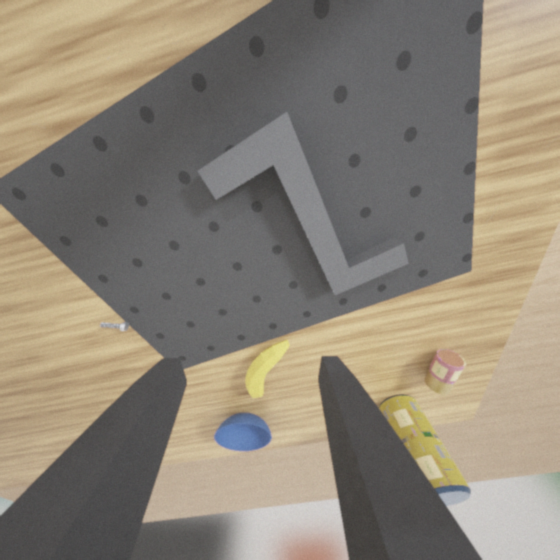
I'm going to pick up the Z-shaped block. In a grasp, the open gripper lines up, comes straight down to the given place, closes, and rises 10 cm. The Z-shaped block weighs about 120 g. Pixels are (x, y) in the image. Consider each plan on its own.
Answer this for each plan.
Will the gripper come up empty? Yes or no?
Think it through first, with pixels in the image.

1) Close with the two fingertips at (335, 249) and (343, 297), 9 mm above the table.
Way in: a finger hits the Z-shaped block at (331, 255).
Answer: Yes

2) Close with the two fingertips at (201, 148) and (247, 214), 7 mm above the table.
Way in: clear.
The fingers overlap it by 11 mm from their tips.
Width at the pads: 25 mm
Once gripped, the pads press on it head-on.
Weight: about 120 g
Center of mass: (314, 220), 91 mm horizontally from the middle of where it's gripped
The pads can hold that.
Answer: No

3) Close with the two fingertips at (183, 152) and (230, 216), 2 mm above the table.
Way in: clear.
The fingers overlap it by 17 mm from their tips.
Width at the pads: 24 mm
Once gripped, the pads press on it head-on.
Weight: about 120 g
Center of mass: (314, 220), 98 mm horizontally from the middle of where it's gripped
The pads can hold that.
Answer: No

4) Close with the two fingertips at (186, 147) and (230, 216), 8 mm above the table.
Way in: clear.
The fingers overlap it by 10 mm from their tips.
Width at the pads: 24 mm
Once gripped, the pads press on it head-on.
Weight: about 120 g
Center of mass: (314, 220), 98 mm horizontally from the middle of where it's gripped
The pads can hold that.
Answer: No

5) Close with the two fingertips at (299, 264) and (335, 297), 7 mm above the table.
Way in: clear.
The fingers overlap it by 12 mm from their tips.
They only catch its edge, so the first finger pushes it aside.
Answer: Yes
